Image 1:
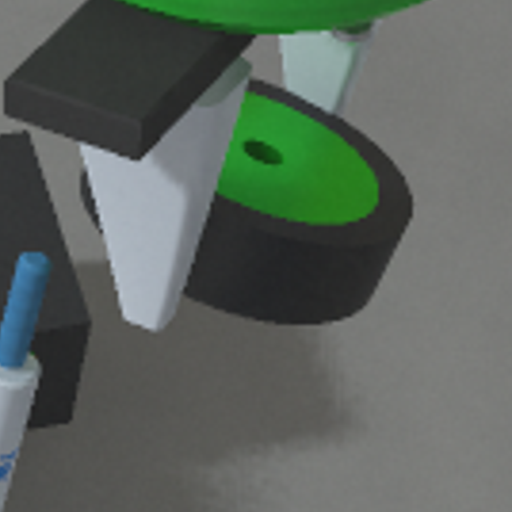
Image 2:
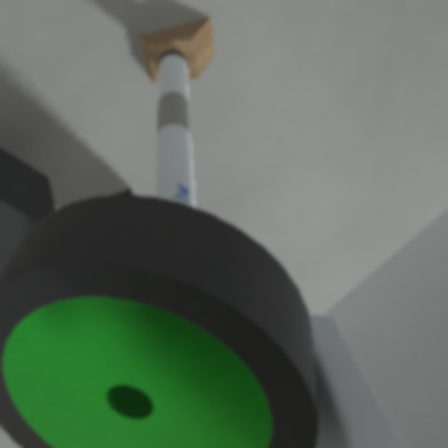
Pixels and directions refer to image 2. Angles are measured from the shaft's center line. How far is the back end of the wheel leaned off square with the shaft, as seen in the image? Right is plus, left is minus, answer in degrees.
-10°

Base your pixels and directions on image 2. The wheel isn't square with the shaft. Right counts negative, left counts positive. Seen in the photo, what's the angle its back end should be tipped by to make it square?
-10°

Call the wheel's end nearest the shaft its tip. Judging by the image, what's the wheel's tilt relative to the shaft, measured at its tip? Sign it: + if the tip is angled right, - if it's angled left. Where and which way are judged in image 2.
10°

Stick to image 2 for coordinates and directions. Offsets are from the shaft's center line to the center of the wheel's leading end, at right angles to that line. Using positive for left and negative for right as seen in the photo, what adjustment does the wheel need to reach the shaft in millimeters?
-4 mm

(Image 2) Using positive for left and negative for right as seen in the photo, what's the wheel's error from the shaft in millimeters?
+4 mm

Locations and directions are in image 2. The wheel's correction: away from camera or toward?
Away from the camera.

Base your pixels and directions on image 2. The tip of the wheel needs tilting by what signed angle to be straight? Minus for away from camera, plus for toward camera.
+4°

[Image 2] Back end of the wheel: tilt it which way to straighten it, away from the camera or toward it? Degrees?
Away from the camera, 4°
